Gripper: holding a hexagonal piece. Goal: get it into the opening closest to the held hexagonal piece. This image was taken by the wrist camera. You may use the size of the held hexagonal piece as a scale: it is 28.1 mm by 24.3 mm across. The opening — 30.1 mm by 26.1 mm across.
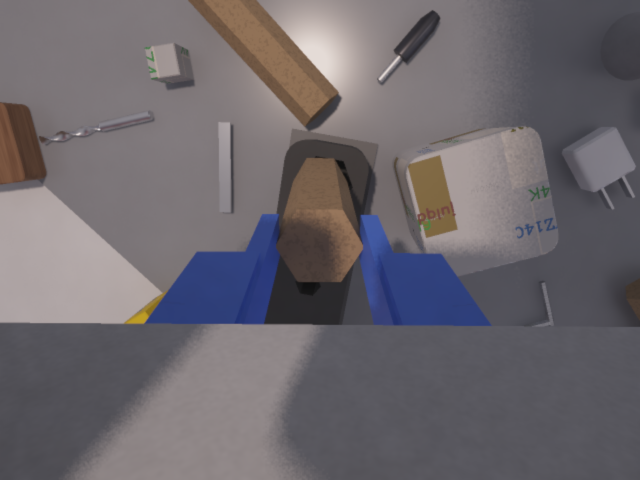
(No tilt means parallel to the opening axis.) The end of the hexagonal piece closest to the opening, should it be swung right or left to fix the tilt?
It should be swung right.
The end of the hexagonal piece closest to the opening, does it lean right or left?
It leans left.
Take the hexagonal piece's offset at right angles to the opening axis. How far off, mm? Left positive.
2.2 mm
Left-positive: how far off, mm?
2.2 mm
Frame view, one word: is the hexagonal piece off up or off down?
up
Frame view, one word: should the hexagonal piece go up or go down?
down
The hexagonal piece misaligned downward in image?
No
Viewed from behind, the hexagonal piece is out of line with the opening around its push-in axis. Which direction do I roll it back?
Clockwise
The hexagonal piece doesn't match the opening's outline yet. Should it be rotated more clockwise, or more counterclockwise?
It should be rotated more clockwise.
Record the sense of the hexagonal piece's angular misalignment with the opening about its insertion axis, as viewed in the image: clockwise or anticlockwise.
anticlockwise
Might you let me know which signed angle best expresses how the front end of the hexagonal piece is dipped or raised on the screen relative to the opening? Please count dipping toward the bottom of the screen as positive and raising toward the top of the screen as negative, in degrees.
-6.4°
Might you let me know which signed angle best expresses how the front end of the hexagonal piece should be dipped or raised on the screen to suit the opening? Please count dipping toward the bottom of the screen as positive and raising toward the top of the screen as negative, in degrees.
+6.4°
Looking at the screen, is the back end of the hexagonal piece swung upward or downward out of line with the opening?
downward
